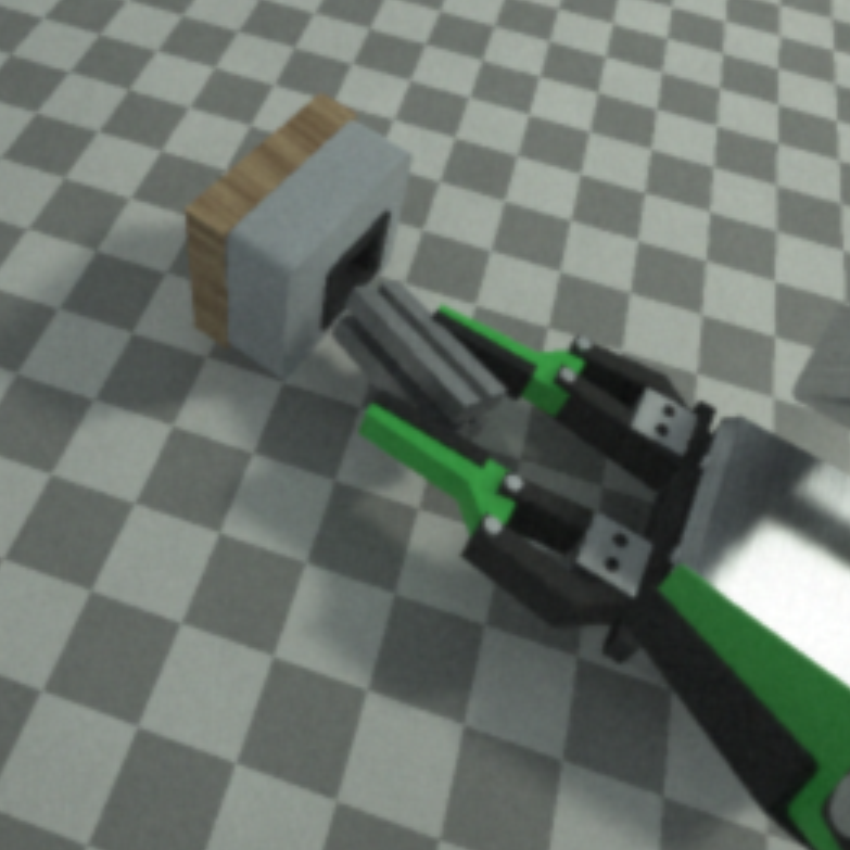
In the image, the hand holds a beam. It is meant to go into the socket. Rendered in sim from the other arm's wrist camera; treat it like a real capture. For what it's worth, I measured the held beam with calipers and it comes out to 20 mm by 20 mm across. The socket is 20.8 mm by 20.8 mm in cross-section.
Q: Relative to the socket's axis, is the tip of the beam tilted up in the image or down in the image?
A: up
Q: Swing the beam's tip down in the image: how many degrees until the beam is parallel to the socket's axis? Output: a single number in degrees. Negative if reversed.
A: 12
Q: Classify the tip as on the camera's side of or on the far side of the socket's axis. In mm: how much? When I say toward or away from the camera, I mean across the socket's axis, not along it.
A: Can't tell exactly from this view: somewhere between 13.0 mm to the camera's side and 4.0 mm to the far side. I'd look again from closer, or from another side.
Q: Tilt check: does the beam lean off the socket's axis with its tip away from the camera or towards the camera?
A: away
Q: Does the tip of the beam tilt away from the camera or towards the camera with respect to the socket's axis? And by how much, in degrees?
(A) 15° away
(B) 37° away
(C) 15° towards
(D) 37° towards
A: A
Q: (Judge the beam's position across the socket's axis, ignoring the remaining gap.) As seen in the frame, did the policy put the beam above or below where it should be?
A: Below
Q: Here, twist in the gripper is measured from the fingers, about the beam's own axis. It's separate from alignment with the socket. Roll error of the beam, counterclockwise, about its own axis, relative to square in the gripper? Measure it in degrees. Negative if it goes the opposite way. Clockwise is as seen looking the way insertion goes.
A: -19
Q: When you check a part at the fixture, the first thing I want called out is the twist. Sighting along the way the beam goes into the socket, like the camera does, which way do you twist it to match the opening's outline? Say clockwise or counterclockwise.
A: counterclockwise
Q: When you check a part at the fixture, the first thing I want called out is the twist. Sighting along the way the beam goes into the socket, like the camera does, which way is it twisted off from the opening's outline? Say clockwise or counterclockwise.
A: clockwise
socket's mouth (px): (357, 272)
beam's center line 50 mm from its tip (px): (465, 415)
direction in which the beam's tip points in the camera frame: [-0.60, -0.62, 0.51]
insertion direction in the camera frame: [-0.82, -0.51, 0.28]
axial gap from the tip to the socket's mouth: 10.2 mm
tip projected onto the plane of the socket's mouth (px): (338, 290)
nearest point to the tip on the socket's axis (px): (382, 288)
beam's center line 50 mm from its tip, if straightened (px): (496, 391)
